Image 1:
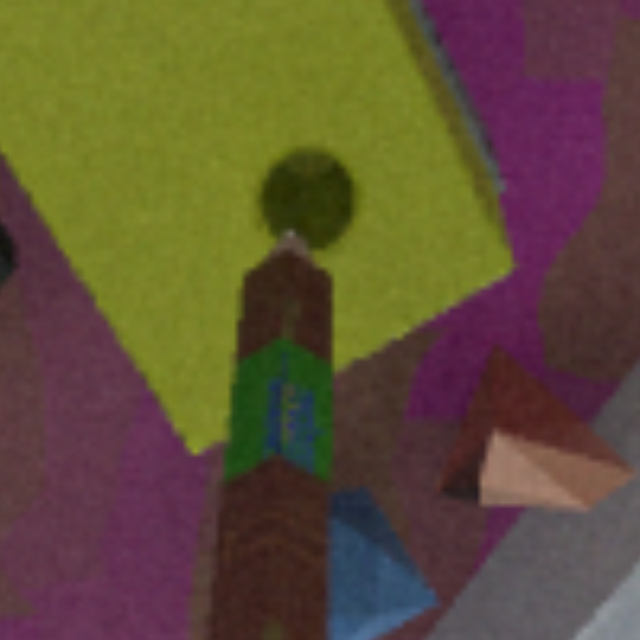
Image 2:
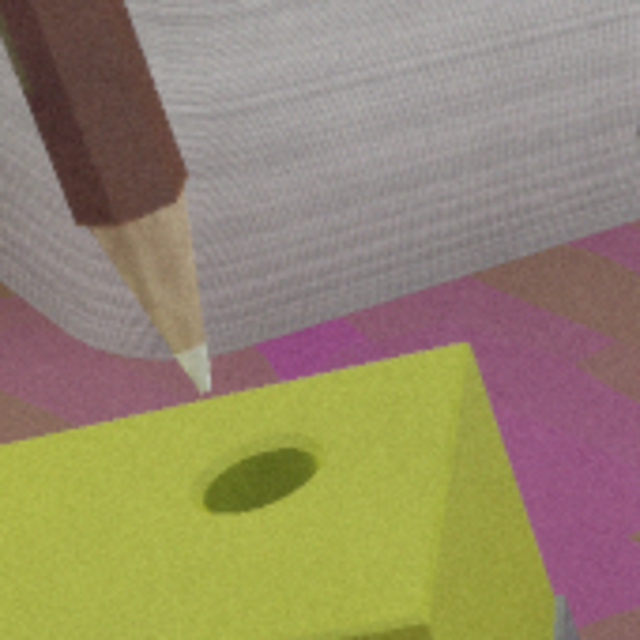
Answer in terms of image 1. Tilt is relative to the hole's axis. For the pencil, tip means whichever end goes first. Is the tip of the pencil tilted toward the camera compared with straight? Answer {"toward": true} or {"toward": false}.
{"toward": true}
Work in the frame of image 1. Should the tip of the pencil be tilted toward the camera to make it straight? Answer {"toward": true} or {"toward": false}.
{"toward": false}
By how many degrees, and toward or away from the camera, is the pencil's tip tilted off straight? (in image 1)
2 degrees, toward the camera.
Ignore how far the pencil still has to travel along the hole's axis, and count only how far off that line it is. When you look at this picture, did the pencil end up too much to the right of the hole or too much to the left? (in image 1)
left
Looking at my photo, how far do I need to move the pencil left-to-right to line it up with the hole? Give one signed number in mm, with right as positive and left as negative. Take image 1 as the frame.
+1.9 mm
